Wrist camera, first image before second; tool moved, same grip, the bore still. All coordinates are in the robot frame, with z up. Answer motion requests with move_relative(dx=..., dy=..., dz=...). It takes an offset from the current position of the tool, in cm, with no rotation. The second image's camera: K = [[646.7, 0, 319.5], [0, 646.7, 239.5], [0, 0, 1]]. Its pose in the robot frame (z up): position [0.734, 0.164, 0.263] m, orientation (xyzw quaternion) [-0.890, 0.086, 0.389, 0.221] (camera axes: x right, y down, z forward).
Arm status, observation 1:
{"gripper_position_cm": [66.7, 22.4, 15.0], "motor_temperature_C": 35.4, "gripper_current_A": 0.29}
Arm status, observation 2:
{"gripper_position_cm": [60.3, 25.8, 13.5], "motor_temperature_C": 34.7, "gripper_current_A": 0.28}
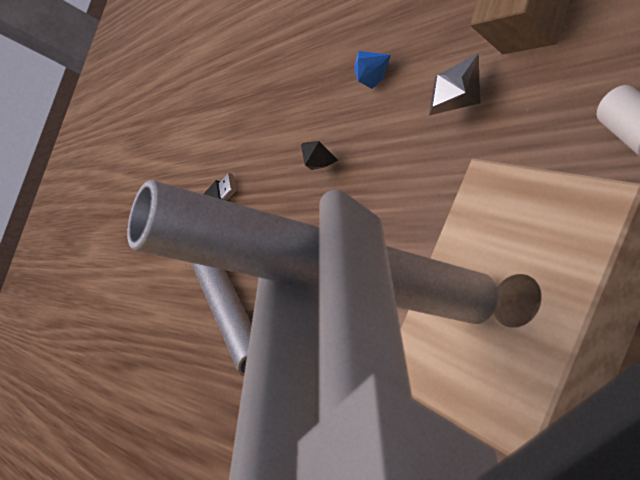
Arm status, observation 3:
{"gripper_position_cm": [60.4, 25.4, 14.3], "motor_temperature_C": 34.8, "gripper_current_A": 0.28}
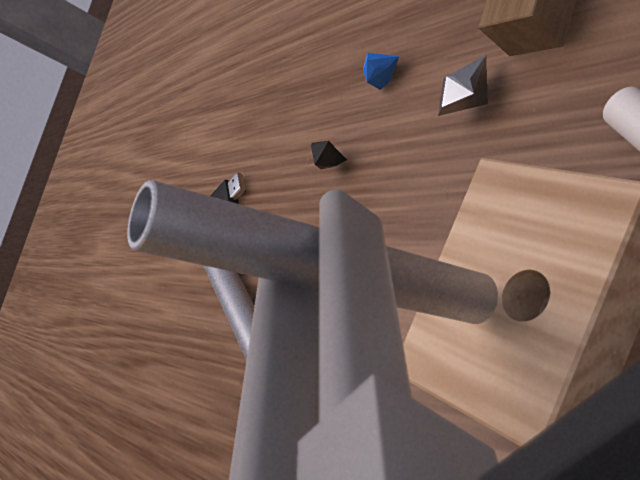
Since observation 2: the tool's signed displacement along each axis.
[0.1, -0.4, 0.8]
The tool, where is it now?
[60.4, 25.4, 14.3]
